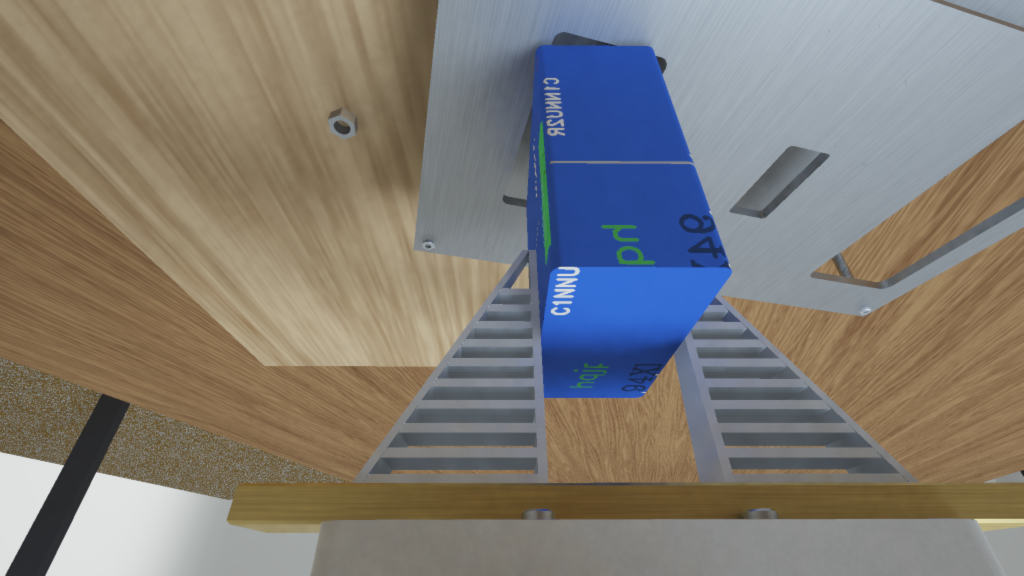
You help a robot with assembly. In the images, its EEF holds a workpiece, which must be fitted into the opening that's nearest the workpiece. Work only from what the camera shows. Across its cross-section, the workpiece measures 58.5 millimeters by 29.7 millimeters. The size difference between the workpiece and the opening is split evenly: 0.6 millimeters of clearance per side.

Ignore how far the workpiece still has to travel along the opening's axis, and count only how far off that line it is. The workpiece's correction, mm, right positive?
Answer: -1.9 mm
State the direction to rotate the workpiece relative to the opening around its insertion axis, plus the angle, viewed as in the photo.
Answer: clockwise, 13°
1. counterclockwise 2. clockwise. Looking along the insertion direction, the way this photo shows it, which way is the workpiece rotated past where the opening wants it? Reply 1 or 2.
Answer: 1
